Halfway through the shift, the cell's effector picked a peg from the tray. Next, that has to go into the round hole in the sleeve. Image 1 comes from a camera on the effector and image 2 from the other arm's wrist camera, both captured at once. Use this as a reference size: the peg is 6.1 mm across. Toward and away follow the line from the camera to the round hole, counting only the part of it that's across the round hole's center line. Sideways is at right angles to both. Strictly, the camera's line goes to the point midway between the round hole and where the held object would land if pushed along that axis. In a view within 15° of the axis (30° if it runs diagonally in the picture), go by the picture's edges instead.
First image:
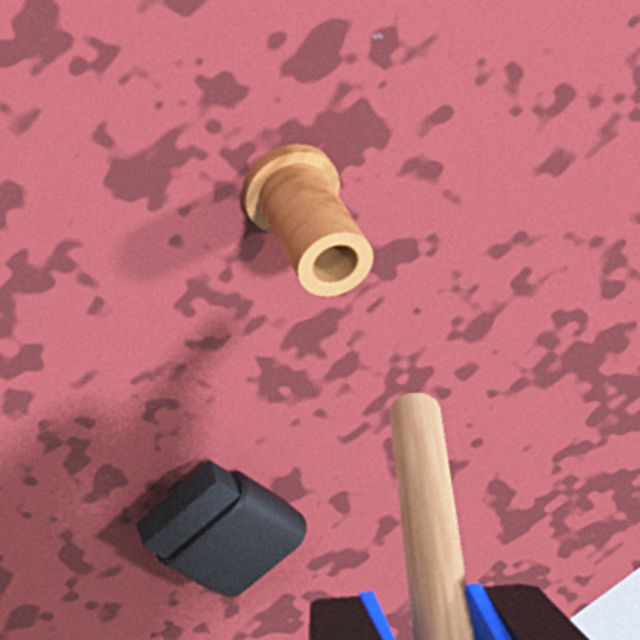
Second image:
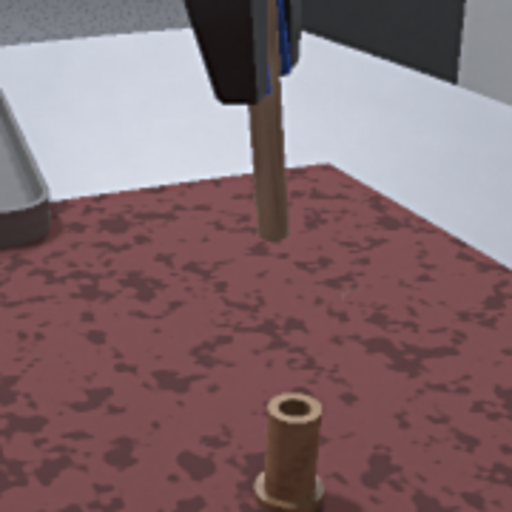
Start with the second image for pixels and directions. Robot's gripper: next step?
Tilt the peg's tail end 5° to the right and 16° away from the viewer, pivoting on its tip. Move the peg 6.4 mm to the right and 2.3 mm away from the viewer. Then slide it straight in.
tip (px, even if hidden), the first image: [414, 408]
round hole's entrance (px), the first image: [335, 264]
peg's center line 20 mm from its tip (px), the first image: [428, 518]
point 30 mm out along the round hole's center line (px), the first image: [409, 388]
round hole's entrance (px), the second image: [295, 407]
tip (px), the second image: [273, 234]
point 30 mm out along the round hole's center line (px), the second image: [304, 279]
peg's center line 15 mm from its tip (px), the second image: [269, 170]
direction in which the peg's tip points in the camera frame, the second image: [0.05, 0.75, 0.66]
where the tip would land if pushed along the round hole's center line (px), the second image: [264, 411]
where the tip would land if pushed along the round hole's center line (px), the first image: [312, 237]
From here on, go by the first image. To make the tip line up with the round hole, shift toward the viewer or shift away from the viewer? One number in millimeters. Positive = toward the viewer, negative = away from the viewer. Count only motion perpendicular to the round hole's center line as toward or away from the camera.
-6.8
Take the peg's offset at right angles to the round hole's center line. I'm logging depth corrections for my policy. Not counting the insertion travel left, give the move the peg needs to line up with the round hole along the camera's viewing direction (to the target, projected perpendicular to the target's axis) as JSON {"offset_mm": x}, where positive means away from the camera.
{"offset_mm": 6.8}
